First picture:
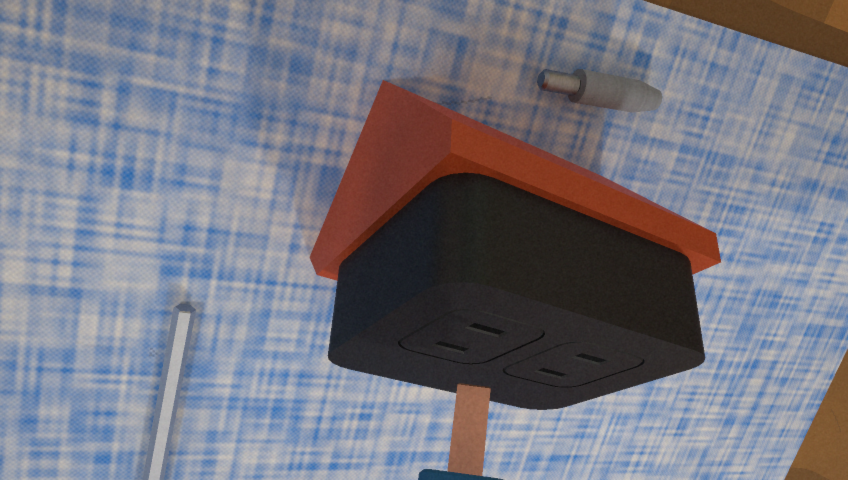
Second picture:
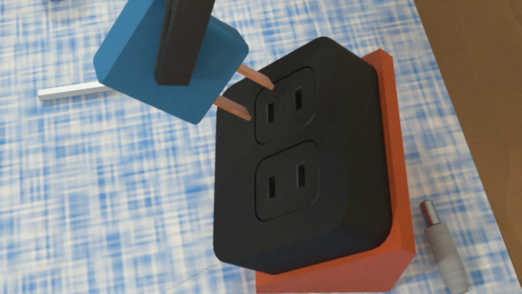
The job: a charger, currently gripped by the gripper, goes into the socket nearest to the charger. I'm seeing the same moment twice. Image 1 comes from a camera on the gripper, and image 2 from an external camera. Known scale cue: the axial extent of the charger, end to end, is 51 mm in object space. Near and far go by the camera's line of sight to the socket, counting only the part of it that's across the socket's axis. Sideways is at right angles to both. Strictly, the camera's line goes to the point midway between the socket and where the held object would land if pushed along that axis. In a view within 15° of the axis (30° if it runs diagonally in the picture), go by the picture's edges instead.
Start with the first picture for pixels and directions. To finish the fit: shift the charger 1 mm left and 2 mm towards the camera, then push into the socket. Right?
Not yet. Tilt the charger's rear end 5 degrees right, pivoting on its tip. Twist it 32 degrees clockwise, as seen from its rear end. Then make that move, and guide it straight in.
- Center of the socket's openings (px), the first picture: [469, 339]
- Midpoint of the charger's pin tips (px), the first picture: [473, 394]
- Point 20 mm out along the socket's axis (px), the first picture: [466, 438]
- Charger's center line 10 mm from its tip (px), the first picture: [467, 445]
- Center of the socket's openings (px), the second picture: [283, 105]
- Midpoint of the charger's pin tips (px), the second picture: [259, 99]
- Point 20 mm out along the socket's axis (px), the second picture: [240, 83]
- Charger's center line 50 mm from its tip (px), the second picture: [124, 31]
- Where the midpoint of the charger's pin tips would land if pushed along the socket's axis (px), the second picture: [282, 111]
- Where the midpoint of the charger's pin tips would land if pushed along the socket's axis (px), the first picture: [474, 342]
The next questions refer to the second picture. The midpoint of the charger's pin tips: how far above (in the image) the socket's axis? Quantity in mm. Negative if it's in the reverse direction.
-2
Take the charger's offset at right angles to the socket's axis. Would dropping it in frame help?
No
